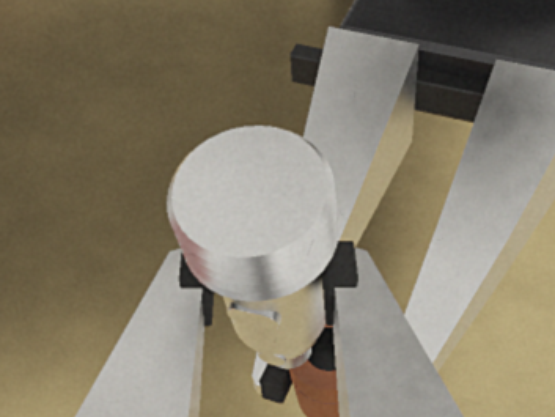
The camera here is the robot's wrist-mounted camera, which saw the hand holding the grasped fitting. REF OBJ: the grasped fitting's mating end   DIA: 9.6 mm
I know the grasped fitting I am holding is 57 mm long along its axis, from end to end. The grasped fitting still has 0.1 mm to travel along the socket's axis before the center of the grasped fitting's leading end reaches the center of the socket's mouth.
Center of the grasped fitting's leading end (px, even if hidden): [289, 348]
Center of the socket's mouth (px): [329, 348]
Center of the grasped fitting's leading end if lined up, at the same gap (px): [329, 348]
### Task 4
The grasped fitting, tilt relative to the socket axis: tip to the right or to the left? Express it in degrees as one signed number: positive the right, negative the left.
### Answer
0
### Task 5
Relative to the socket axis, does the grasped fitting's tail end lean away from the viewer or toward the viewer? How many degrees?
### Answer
0°
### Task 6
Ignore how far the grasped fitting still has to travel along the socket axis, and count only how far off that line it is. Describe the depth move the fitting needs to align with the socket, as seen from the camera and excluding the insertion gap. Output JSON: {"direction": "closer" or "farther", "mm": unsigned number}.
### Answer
{"direction": "closer", "mm": 1.9}
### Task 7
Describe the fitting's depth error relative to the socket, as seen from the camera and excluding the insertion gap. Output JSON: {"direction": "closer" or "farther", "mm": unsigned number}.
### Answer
{"direction": "farther", "mm": 1.9}
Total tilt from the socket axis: 0°
